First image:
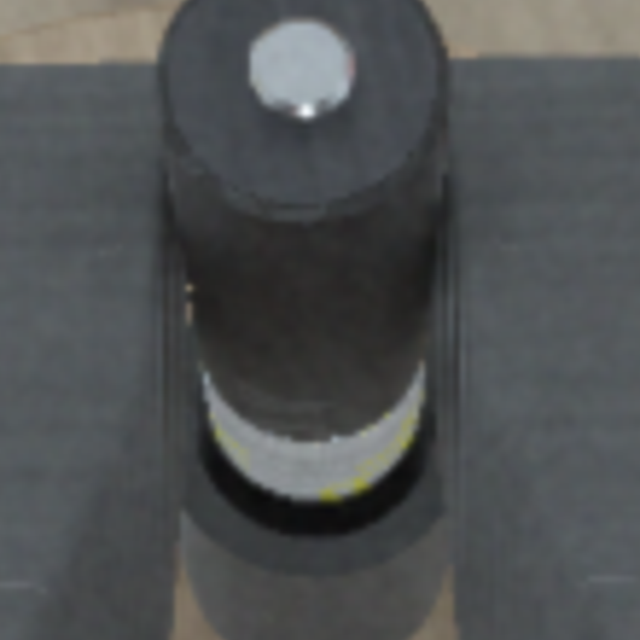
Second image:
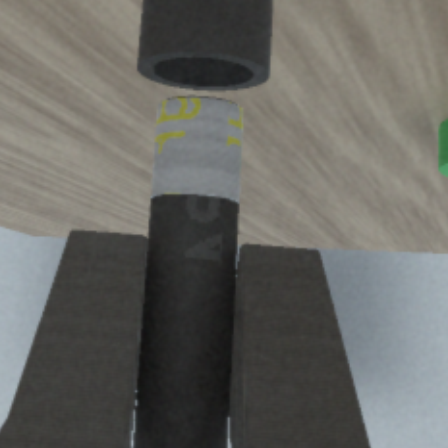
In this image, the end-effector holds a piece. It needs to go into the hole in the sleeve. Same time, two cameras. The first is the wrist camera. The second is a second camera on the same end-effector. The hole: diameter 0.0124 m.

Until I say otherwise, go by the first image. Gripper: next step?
It's lined up and straight, so push it straight in.
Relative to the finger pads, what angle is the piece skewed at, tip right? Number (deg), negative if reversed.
0
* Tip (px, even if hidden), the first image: (314, 395)
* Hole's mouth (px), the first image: (314, 418)
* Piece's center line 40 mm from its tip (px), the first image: (303, 116)
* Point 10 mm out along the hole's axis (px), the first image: (314, 365)
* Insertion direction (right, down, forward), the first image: [0.02, 0.38, 0.93]
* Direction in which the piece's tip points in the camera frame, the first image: [0.03, 0.38, 0.93]
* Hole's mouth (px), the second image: (202, 72)
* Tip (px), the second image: (200, 106)
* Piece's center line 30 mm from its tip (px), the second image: (185, 360)
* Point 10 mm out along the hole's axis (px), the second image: (197, 152)
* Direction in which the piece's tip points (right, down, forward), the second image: [0.08, -0.96, 0.25]
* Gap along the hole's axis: 4 mm
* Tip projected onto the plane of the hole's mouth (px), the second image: (202, 72)
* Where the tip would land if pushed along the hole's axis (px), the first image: (314, 417)
